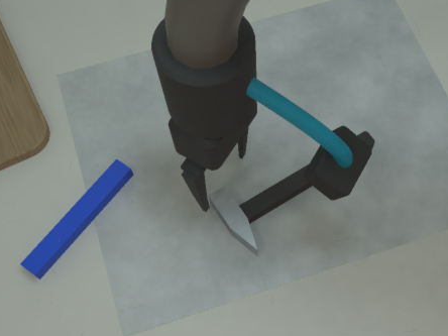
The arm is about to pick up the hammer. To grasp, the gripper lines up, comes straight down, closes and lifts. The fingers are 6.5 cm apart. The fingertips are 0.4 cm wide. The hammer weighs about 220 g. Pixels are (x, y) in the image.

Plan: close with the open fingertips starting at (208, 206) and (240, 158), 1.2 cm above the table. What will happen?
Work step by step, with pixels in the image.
Way in: clear.
The fingers overlap it by 0.8 cm from their tips.
They meet a corner or a slope.
That's too steep for friction to hold.
Answer: It slips out as the fingers close.
